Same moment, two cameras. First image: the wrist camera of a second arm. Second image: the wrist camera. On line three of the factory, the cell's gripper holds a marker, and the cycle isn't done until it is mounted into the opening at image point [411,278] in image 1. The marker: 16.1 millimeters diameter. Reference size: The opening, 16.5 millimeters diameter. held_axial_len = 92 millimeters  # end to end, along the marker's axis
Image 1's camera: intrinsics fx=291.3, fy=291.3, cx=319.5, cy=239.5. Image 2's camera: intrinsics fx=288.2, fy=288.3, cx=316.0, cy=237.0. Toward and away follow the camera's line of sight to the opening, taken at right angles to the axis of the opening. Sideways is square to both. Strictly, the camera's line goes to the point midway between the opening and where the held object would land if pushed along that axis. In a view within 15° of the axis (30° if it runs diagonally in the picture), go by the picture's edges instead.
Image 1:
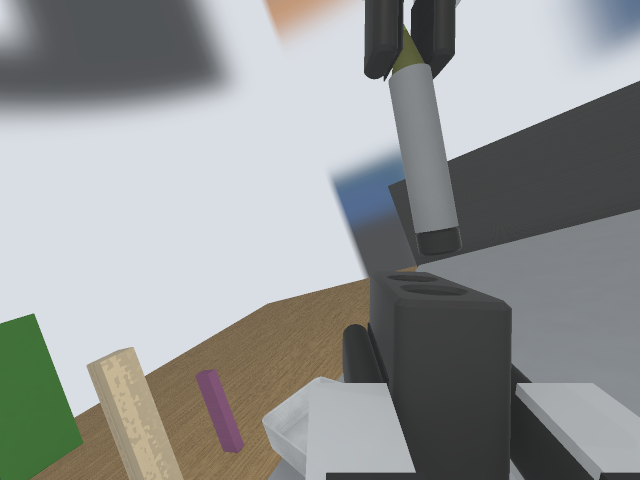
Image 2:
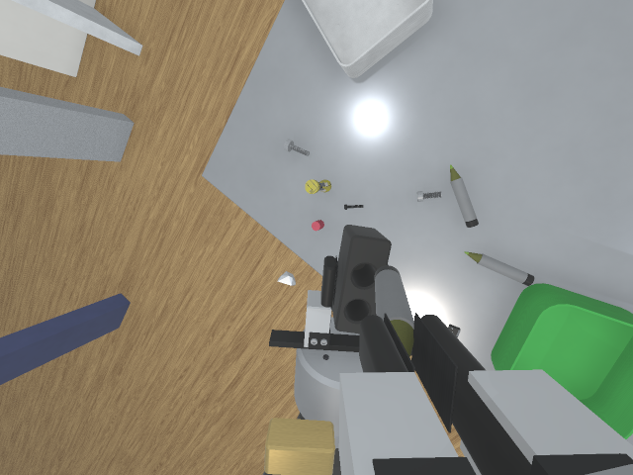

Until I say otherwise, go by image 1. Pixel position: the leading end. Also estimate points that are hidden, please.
x=440, y=252

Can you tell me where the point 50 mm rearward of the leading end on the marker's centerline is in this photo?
x=418, y=126

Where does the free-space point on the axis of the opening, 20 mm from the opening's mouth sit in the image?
x=412, y=225

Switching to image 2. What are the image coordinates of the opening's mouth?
x=364, y=276

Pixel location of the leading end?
x=387, y=276

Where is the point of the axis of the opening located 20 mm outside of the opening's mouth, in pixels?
x=370, y=287

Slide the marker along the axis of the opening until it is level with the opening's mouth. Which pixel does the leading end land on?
x=383, y=271

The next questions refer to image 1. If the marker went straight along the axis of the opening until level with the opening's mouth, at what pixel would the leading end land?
x=439, y=277

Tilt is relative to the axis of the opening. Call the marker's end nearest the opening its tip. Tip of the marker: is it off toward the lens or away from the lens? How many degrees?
Away from the lens, 4.6°

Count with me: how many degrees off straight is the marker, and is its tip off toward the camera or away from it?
4.6 degrees, away from the camera.

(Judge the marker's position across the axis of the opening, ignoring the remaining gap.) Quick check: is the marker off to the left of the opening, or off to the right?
It's off to the right.

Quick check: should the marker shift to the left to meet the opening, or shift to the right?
It should shift to the left.

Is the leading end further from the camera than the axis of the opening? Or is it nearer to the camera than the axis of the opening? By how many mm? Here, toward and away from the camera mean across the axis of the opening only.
further, 8 mm

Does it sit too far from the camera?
Yes.

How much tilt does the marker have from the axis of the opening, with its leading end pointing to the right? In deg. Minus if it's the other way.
10.3

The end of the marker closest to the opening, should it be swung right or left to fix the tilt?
It should be swung left.

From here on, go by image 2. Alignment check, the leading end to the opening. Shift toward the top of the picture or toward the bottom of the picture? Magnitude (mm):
down, 3 mm

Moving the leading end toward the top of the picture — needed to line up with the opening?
no
